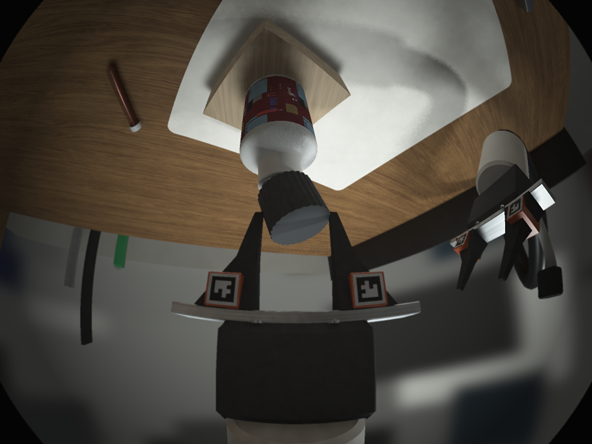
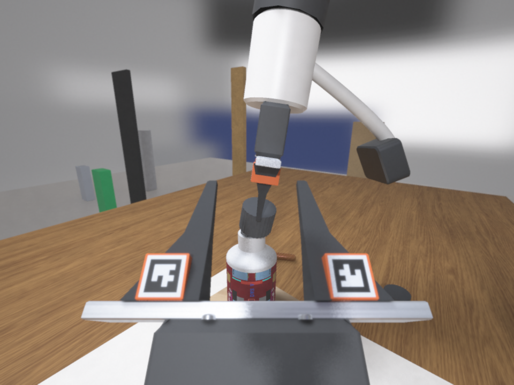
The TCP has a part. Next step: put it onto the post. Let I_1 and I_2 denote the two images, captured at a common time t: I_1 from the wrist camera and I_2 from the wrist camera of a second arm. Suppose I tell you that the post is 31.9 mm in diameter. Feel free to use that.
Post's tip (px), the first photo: (281, 186)
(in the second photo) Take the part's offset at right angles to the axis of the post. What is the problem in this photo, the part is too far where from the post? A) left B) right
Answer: B
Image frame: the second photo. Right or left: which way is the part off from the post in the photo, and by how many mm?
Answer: Right, 3.9 mm
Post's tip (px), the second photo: (251, 232)
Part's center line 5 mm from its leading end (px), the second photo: (256, 223)
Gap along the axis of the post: 7.9 mm
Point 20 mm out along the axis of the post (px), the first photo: (283, 212)
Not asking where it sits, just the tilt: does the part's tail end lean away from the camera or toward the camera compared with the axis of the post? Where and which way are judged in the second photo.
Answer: Toward
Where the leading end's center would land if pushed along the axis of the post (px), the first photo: (284, 182)
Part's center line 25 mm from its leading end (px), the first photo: (299, 222)
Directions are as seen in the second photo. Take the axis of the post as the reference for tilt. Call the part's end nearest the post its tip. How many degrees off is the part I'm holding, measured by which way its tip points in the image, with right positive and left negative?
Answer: -9.0°
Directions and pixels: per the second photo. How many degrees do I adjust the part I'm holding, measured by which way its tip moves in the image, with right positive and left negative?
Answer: 9.0°
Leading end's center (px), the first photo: (285, 192)
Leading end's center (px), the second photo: (255, 226)
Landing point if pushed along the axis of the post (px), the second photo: (255, 233)
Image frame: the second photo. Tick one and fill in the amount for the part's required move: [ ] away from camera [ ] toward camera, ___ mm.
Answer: Away from camera, 2.7 mm
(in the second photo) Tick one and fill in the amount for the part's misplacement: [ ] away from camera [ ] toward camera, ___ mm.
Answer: Toward camera, 2.7 mm
